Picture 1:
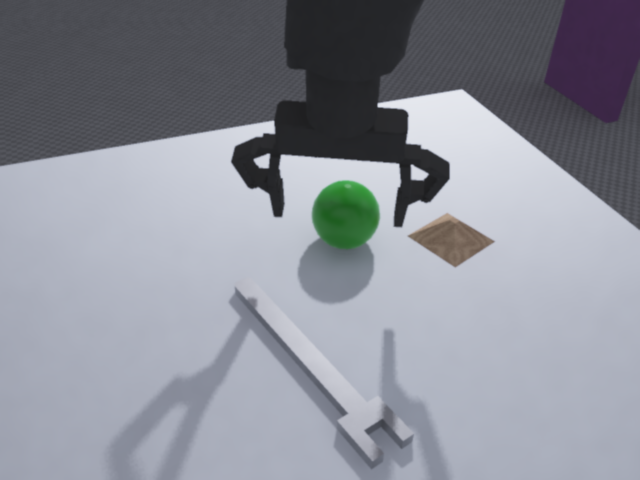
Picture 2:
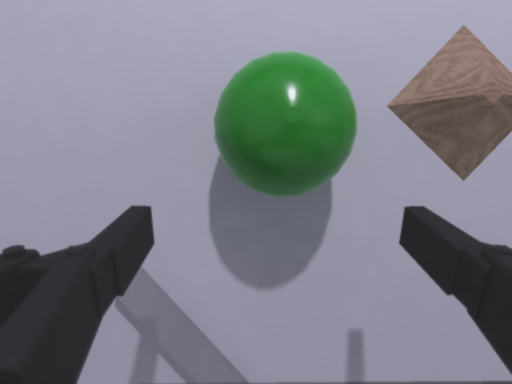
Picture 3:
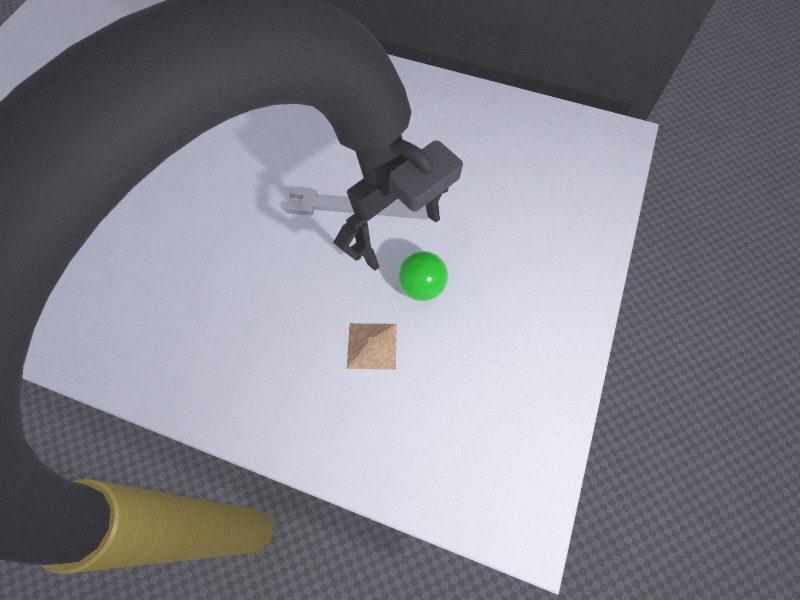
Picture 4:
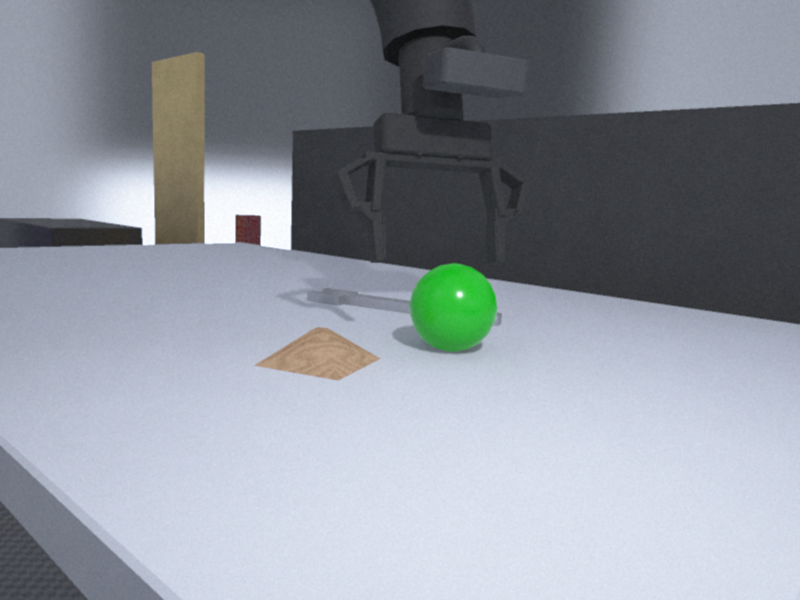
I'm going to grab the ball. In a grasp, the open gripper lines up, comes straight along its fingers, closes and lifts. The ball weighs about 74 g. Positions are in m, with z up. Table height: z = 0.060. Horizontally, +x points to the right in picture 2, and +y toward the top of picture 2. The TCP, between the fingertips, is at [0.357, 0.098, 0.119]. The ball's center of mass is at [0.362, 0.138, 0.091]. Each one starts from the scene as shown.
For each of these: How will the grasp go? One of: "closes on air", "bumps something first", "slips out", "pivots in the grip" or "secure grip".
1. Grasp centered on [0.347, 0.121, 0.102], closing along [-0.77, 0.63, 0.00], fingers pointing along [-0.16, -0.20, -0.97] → slips out
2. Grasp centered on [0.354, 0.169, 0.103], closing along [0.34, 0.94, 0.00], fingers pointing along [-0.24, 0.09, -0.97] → bumps something first
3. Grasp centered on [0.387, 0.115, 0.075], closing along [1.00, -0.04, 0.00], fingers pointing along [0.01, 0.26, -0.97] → bumps something first
